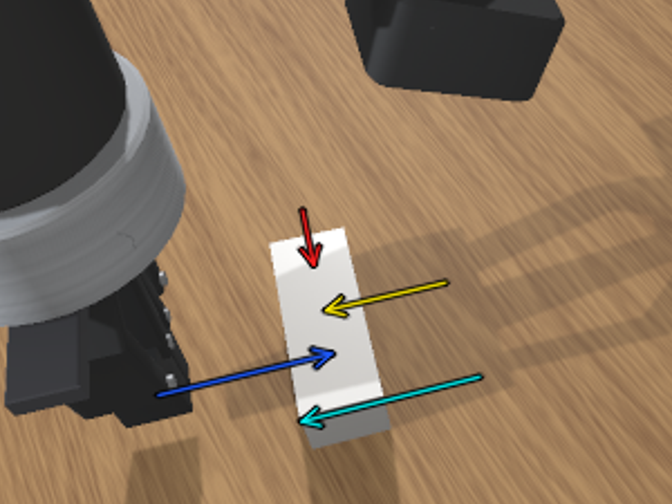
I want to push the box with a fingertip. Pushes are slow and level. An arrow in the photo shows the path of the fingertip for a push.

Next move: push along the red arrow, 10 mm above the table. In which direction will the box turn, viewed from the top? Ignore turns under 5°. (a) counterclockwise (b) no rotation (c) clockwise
b
